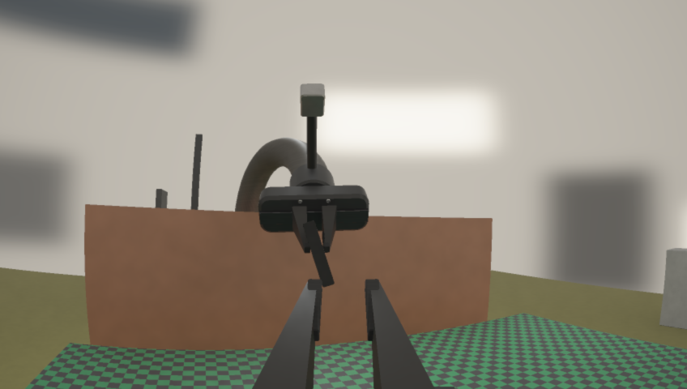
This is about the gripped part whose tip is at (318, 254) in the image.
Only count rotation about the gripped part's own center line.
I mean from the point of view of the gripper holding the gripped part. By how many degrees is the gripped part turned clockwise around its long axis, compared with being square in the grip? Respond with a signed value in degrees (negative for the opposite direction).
16
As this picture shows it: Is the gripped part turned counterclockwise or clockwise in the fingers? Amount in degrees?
16° counterclockwise
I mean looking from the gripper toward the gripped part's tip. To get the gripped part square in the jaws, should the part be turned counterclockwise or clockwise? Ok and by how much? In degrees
16° counterclockwise
